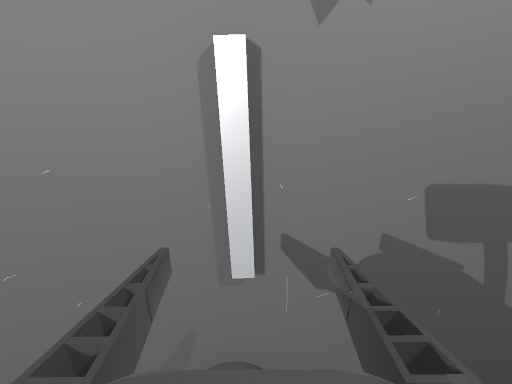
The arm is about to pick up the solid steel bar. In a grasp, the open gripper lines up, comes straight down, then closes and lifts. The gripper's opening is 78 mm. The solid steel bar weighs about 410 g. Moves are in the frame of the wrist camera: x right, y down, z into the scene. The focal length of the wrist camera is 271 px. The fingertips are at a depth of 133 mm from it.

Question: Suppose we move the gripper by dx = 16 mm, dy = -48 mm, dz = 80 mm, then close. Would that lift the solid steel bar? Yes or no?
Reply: Yes

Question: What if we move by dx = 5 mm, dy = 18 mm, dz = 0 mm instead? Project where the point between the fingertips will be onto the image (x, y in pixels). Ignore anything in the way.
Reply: (260, 297)

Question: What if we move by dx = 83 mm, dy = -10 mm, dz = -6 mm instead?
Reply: (426, 243)
